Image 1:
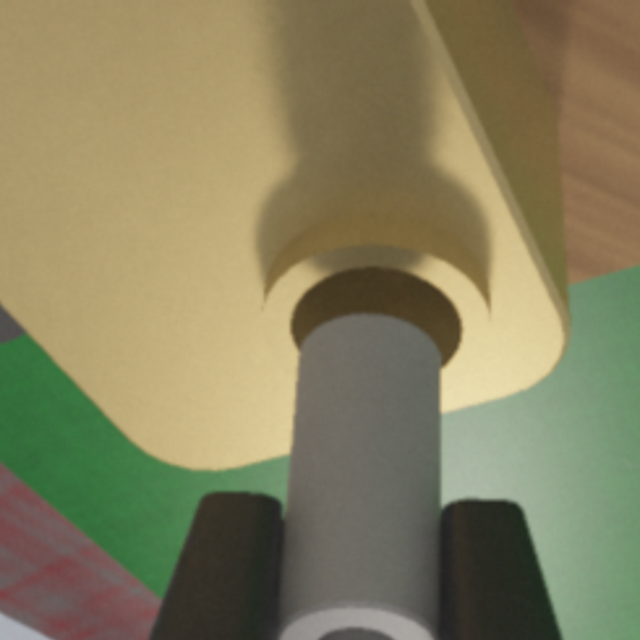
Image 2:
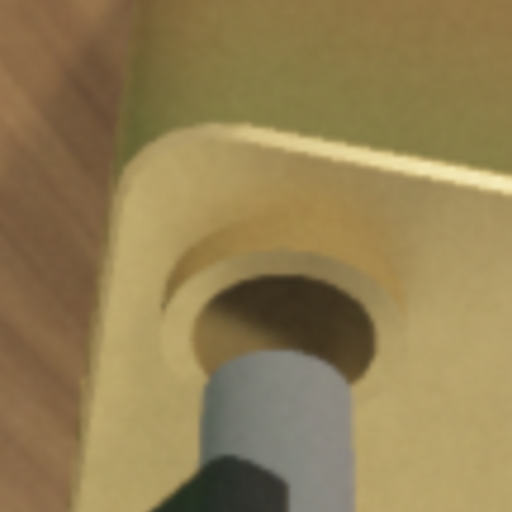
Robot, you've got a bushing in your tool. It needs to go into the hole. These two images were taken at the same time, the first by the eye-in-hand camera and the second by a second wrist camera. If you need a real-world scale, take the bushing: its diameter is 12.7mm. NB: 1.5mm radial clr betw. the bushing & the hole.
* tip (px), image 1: [369, 365]
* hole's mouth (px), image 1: [376, 331]
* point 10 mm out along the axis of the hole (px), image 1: [373, 416]
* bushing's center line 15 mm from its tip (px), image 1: [363, 503]
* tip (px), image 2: [277, 404]
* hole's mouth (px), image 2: [284, 343]
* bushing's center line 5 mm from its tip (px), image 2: [276, 450]
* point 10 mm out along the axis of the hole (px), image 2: [283, 434]
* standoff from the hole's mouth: 6 mm
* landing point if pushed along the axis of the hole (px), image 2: [278, 355]
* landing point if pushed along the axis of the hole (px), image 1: [371, 319]
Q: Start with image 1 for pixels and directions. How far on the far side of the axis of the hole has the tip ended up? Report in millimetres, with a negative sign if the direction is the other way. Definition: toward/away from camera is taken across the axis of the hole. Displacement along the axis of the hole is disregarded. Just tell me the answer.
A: -1
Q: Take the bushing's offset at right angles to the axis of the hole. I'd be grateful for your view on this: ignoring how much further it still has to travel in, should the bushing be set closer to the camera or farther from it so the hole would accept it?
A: farther
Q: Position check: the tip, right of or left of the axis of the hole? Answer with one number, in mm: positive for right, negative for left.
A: 0
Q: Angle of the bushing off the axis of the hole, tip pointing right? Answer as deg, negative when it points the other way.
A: 0
